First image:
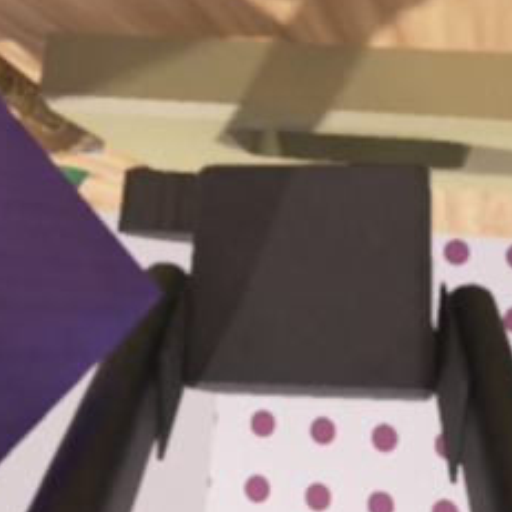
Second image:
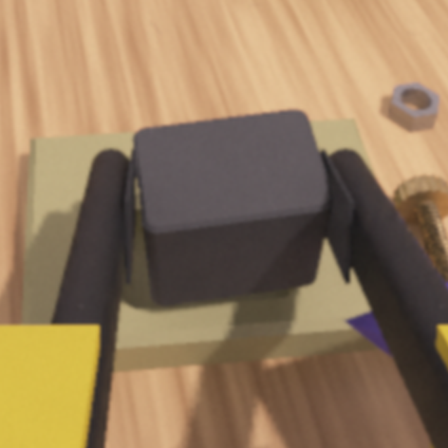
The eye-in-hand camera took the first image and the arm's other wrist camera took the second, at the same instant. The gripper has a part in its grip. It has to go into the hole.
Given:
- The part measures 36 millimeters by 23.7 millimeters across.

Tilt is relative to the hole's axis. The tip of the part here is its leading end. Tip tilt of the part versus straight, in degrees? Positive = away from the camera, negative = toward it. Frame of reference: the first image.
+7°
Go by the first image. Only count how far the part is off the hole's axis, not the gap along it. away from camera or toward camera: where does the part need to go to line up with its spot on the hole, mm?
away from camera, 3 mm
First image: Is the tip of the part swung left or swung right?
It's swung left.
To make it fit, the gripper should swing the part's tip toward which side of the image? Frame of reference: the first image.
Right
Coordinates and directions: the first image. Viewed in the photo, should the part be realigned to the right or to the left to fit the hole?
Right
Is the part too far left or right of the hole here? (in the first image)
left
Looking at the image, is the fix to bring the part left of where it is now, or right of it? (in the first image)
The fix is to bring it right.
